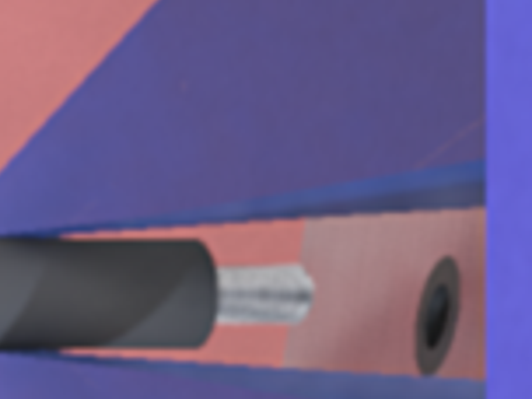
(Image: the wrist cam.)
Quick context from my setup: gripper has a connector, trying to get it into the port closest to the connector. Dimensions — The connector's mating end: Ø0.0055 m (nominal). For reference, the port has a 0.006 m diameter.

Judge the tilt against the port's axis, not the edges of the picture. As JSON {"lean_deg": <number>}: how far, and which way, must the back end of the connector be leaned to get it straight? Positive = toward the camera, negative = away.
{"lean_deg": -15}

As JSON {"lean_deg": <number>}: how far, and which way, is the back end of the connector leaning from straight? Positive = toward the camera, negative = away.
{"lean_deg": 15}

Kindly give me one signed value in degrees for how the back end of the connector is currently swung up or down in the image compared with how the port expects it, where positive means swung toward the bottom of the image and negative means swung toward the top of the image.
+9°

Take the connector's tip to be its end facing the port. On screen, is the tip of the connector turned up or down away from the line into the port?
up

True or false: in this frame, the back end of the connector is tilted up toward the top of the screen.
False

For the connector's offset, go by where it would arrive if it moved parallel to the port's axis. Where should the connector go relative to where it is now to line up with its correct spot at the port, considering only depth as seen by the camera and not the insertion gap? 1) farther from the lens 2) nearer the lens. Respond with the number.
2
